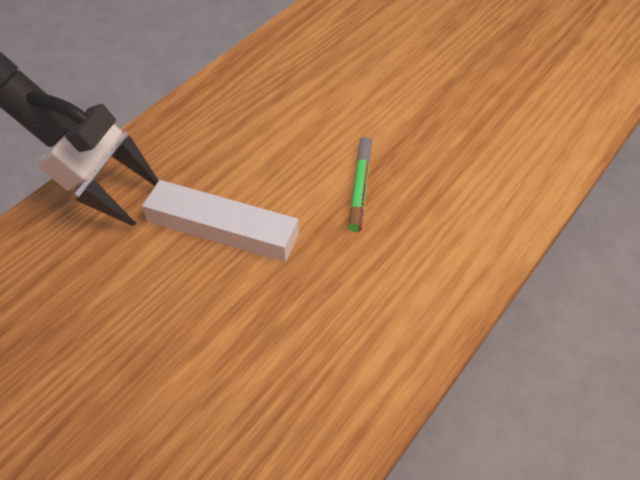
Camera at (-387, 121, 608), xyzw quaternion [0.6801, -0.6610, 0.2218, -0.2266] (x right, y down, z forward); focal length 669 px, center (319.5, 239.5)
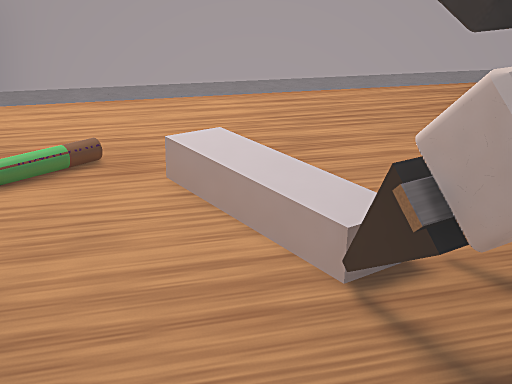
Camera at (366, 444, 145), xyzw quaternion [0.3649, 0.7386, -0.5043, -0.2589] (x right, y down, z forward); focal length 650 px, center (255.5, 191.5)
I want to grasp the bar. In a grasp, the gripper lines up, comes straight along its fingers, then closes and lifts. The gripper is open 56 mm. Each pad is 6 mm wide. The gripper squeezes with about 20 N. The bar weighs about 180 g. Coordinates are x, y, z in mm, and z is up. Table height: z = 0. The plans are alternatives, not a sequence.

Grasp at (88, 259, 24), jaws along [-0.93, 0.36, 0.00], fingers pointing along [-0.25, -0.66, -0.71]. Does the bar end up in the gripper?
Yes.

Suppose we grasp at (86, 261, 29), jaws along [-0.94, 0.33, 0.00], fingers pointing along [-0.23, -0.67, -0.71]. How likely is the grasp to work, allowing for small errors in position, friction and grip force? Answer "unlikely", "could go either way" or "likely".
unlikely

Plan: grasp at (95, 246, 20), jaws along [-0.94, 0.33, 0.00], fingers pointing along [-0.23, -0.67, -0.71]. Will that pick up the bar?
No.

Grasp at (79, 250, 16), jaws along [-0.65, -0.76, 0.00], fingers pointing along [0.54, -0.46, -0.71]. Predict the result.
A finger hits the bar on the way in.

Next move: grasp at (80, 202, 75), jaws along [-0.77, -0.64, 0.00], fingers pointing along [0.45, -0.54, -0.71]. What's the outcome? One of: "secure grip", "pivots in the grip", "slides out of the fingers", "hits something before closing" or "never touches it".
never touches it

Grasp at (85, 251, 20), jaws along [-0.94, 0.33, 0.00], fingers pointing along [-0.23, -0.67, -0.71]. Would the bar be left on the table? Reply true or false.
false

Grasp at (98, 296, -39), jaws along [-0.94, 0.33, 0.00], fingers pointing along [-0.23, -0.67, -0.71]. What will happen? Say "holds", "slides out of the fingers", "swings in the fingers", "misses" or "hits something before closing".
hits something before closing

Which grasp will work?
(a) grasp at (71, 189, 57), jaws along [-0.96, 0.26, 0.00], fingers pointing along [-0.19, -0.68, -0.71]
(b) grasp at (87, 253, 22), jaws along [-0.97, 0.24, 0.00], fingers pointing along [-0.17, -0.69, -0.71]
(b)
